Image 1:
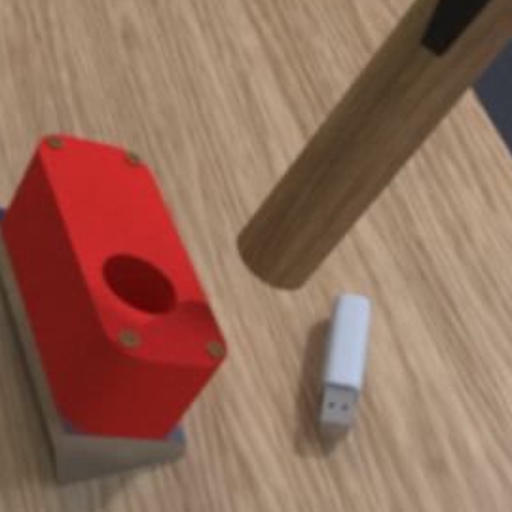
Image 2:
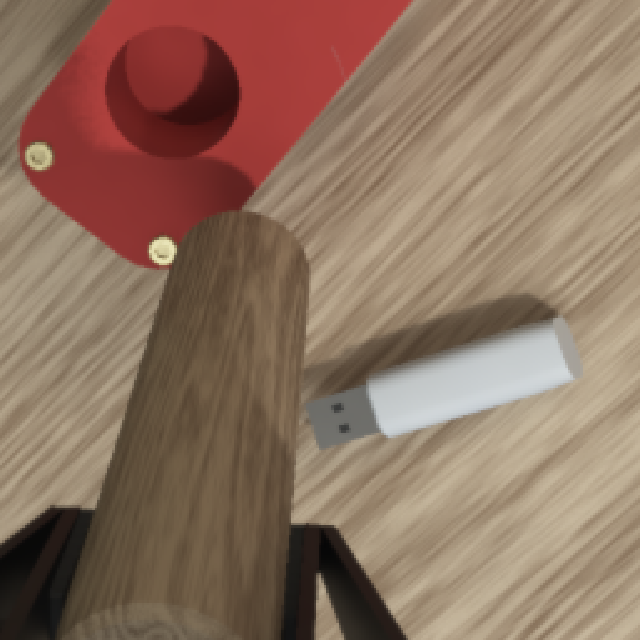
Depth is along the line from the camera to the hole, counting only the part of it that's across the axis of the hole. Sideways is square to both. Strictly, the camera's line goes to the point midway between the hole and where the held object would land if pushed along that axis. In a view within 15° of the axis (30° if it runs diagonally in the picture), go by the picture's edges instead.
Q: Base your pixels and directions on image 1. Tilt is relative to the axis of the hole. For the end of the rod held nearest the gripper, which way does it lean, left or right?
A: right
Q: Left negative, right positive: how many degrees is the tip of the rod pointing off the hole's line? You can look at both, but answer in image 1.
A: -3°
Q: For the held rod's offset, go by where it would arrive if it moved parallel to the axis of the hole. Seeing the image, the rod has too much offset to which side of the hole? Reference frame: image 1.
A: The right
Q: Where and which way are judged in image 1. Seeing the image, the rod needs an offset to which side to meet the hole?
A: The left
